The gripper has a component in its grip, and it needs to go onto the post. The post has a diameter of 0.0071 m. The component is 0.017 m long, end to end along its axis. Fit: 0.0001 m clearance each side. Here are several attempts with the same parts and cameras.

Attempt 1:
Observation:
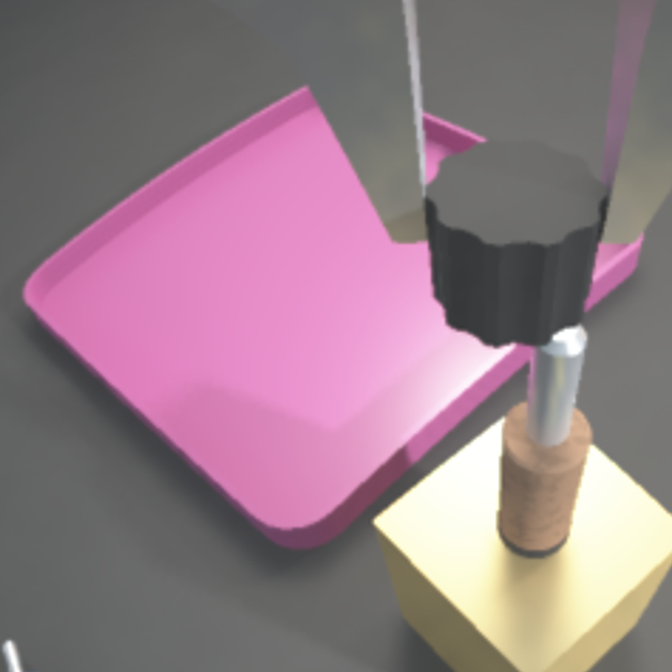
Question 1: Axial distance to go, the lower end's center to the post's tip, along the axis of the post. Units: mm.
6.8 mm

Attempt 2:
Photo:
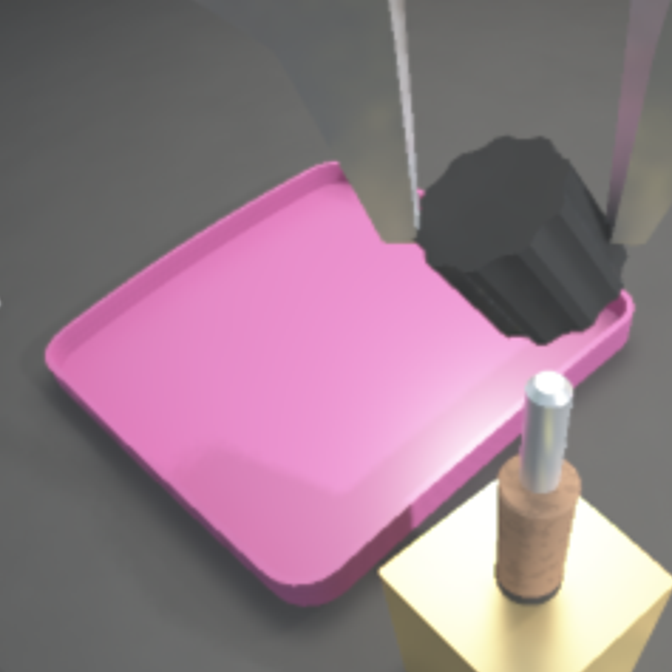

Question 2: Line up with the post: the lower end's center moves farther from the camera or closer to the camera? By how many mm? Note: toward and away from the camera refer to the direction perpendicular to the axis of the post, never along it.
2.1 mm farther

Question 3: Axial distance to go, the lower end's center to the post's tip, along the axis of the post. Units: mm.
21.1 mm

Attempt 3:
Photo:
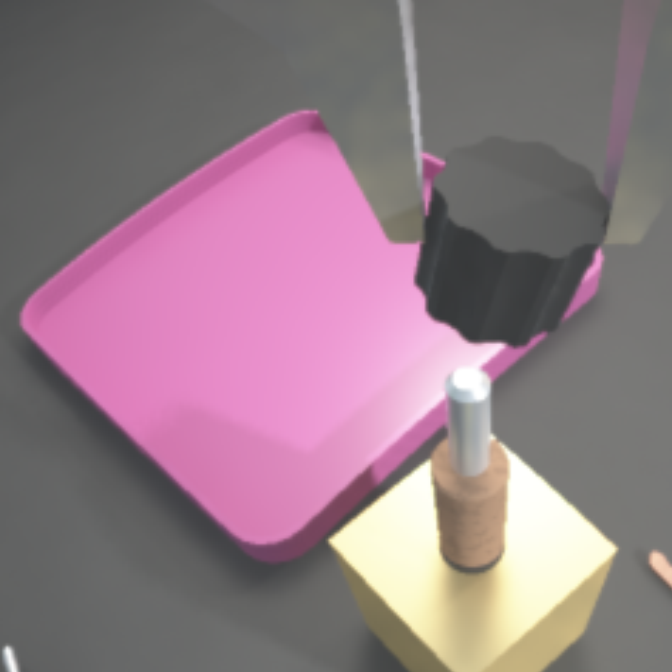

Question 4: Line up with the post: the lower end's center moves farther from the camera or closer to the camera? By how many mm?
2.9 mm farther

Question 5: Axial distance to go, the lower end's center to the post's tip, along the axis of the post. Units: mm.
22.6 mm

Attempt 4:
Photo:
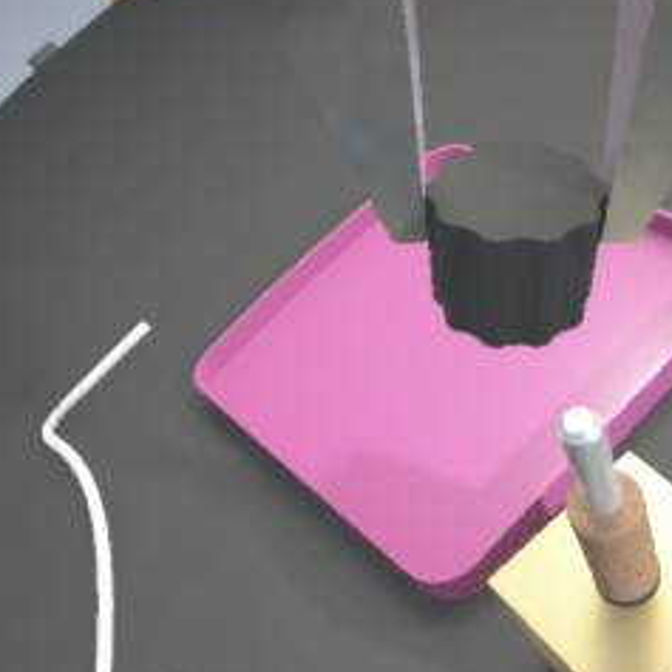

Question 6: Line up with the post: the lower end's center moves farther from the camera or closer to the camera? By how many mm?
2.6 mm closer

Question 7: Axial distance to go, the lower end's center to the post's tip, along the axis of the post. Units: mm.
26.0 mm

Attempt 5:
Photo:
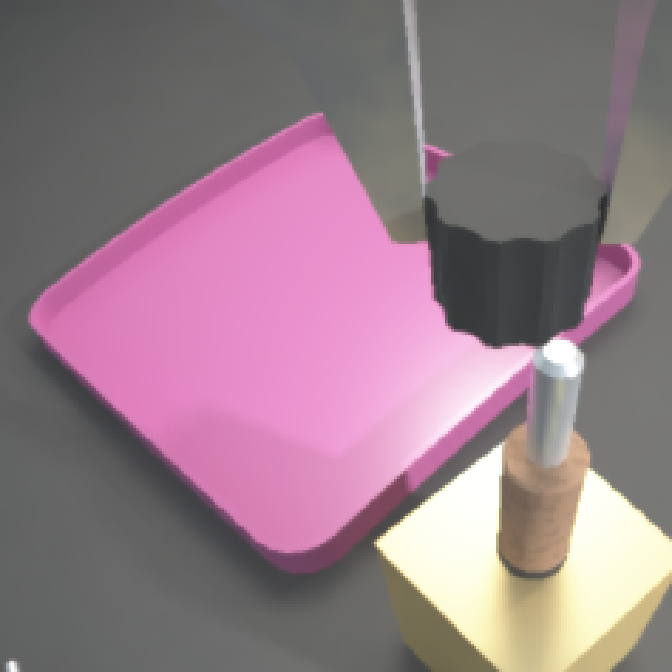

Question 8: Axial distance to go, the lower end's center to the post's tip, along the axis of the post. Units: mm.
10.9 mm

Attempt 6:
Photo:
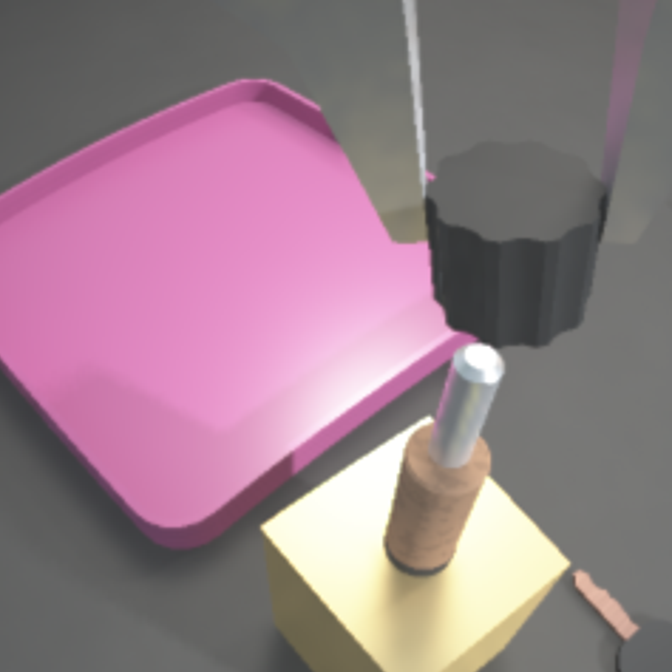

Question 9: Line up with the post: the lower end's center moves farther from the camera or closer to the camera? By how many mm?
0.9 mm closer

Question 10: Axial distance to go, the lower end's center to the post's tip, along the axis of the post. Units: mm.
12.2 mm
